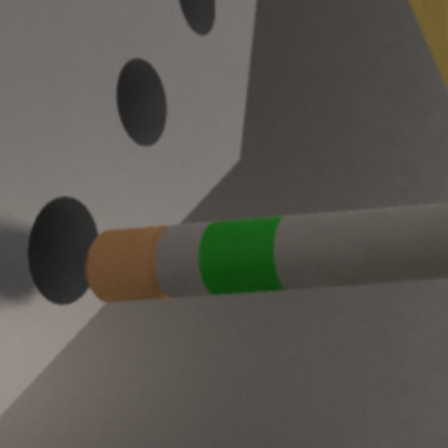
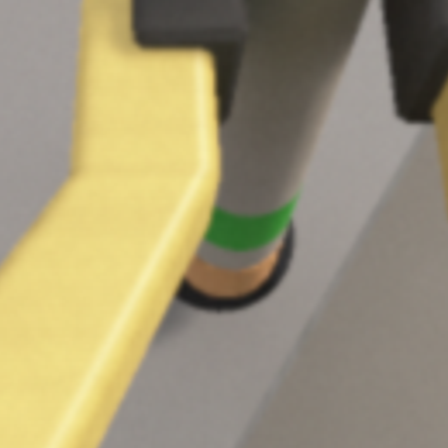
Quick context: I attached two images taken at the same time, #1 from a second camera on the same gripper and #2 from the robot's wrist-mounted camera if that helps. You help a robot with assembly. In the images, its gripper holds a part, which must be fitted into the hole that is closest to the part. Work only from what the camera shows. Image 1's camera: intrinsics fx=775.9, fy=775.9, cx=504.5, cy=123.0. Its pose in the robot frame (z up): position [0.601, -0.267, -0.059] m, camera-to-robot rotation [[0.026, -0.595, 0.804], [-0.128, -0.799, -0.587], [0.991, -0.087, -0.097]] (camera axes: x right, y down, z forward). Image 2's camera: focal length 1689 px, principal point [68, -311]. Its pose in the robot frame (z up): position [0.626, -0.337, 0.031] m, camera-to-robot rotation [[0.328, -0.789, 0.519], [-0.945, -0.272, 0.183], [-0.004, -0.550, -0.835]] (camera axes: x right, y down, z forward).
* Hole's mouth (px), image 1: [66, 250]
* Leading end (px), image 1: [103, 266]
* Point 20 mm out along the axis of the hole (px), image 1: [208, 239]
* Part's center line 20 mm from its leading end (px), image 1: [249, 255]
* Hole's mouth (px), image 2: [217, 232]
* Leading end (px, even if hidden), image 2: [223, 245]
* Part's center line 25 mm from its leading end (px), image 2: [246, 155]
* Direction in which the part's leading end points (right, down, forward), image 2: [0.00, 0.55, 0.83]
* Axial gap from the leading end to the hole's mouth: 6.1 mm
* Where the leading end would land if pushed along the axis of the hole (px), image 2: [218, 263]
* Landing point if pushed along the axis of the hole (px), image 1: [59, 269]
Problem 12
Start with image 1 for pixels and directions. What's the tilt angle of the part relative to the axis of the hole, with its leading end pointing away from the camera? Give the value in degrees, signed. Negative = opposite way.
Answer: 0
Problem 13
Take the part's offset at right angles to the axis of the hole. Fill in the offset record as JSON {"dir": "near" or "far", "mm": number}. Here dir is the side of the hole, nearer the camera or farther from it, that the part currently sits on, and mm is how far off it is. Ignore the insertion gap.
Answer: {"dir": "near", "mm": 1.3}
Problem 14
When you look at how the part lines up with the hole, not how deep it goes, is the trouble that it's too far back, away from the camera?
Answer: No
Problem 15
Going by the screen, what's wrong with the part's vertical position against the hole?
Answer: It's low
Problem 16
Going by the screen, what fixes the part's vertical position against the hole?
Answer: Bring it higher
